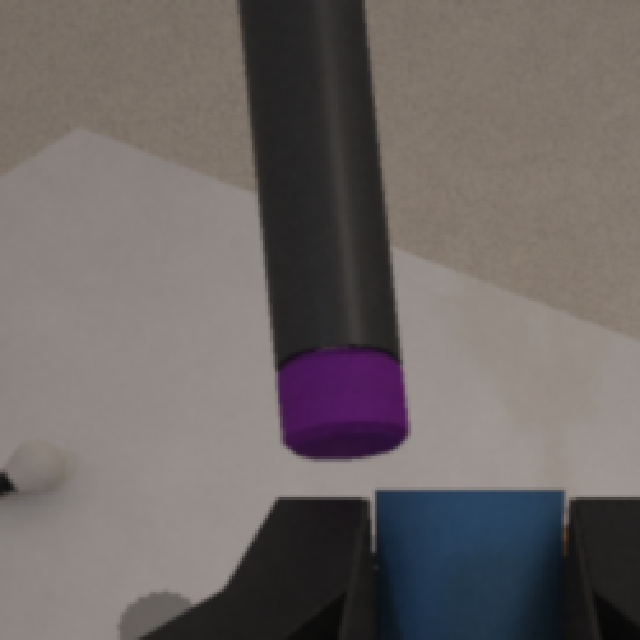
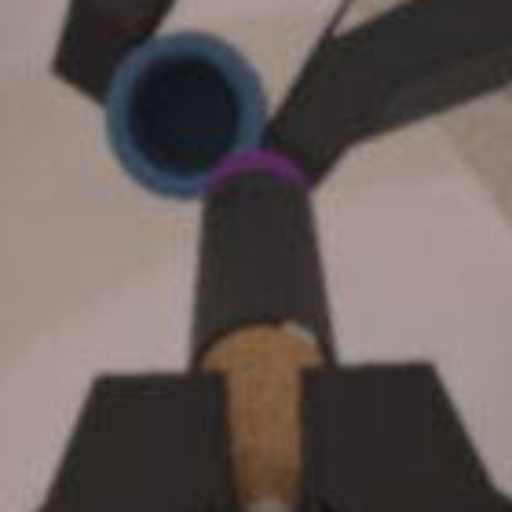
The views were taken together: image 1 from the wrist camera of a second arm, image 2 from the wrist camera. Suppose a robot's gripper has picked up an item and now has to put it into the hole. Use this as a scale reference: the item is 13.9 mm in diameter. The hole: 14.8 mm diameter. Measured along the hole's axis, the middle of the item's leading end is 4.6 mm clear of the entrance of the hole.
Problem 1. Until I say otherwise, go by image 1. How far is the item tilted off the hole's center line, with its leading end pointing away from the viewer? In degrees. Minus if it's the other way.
-11
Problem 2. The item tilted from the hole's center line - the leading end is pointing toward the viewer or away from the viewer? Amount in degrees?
toward, 11°
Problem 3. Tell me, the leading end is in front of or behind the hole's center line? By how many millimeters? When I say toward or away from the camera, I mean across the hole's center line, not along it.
behind, 5 mm
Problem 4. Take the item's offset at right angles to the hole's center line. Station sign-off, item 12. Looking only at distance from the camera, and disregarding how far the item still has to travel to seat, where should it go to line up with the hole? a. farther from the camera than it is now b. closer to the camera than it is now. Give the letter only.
b
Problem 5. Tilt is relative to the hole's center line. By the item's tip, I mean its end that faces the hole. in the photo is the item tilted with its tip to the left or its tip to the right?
right
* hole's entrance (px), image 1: [469, 489]
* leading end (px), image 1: [347, 447]
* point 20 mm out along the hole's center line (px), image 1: [469, 293]
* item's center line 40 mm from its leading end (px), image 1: [310, 91]
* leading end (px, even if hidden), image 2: [257, 205]
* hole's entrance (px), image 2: [184, 118]
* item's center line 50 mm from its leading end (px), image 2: [262, 358]
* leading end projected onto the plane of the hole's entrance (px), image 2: [256, 202]
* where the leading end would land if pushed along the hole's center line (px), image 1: [348, 489]
